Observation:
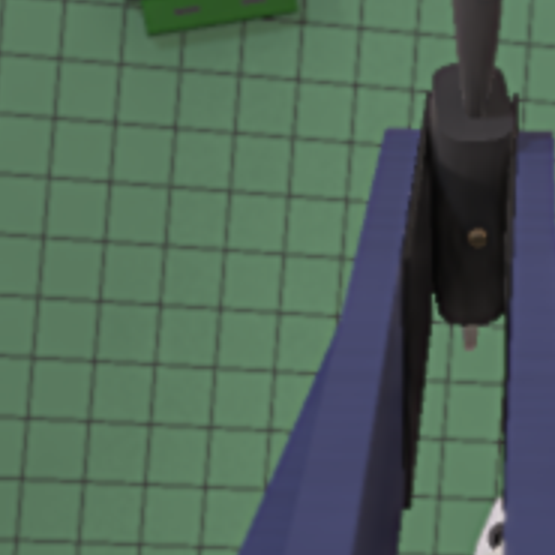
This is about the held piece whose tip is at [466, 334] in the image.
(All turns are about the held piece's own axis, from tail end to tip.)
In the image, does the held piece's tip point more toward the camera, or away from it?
Away
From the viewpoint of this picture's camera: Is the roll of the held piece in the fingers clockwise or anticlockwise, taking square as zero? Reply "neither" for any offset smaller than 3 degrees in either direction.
Anticlockwise
